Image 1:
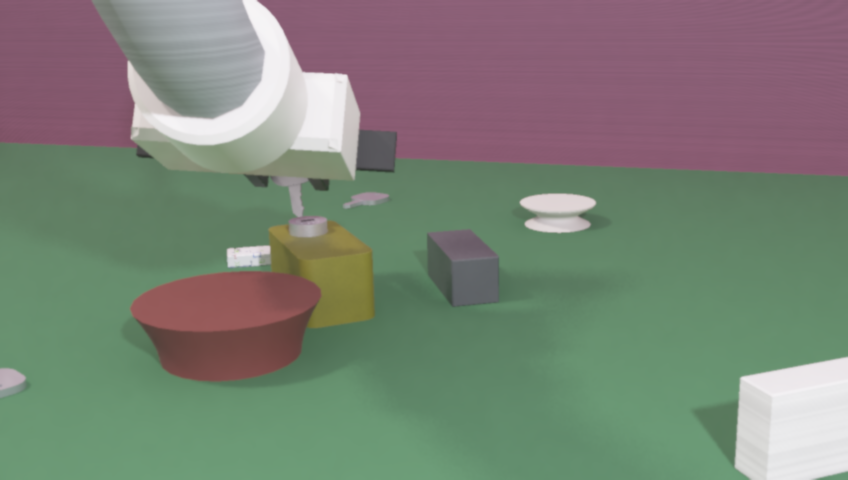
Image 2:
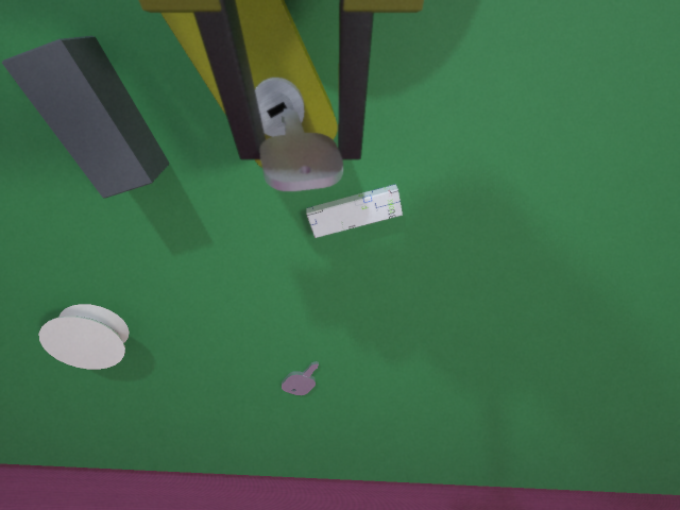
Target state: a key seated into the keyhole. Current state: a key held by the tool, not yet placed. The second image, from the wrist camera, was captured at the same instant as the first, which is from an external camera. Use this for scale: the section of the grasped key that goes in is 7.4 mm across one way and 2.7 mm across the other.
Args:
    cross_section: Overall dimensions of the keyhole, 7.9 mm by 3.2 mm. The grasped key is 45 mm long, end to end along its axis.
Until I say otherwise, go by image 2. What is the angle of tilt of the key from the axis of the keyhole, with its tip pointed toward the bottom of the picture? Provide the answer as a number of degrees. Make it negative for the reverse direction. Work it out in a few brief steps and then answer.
Tip at (286, 112)
30 mm back along its center line: (300, 157)
If it were straight, that would be at (283, 133)
The difference has a component of 25.5 px toward the bottom of the picture
At about 3.0 px/mm, that's 25.5 / 3.0 = 8.5 mm
Its tail end leans asin(8.5 / 30) = 16° that way, so its tip points toward the top of the picture
Answer: -16

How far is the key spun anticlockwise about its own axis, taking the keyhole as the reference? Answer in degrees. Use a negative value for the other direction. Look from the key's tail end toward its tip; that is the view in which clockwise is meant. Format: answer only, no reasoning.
-26

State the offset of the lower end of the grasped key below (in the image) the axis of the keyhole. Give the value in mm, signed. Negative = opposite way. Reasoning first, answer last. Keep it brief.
Tip at (286, 112), keyhole at (277, 110)
Gap along the axis ≈ 2.1 mm
Pushed straight in, it lands at (287, 110)
Its miss has a component of 1.1 px toward the bottom of the picture
Scale that way ≈ 2.65 px/mm
Offset = 1.1 / 2.65 = 0.4 mm
Answer: 0.4

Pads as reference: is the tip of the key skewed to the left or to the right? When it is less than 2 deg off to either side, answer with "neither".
Left

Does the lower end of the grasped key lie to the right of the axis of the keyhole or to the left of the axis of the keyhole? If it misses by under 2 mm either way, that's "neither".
Right

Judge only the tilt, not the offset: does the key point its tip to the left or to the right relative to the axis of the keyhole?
Left
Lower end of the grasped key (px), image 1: (300, 216)
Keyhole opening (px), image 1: (307, 220)
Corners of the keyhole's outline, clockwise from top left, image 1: (300, 220), (313, 219), (315, 220), (301, 221)
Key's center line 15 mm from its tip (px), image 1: (296, 190)
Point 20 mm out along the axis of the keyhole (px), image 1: (305, 185)
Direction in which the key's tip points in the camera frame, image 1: [0.17, 0.98, -0.04]
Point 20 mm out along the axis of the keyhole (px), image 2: (273, 122)
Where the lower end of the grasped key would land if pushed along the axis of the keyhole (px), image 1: (300, 220)

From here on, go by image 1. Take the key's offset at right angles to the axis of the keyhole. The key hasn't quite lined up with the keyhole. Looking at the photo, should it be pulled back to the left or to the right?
It should be pulled back to the right.

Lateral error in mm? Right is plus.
-3.8 mm

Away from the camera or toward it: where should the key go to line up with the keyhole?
Toward it

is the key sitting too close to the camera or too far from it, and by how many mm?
too far from the camera, 1.2 mm
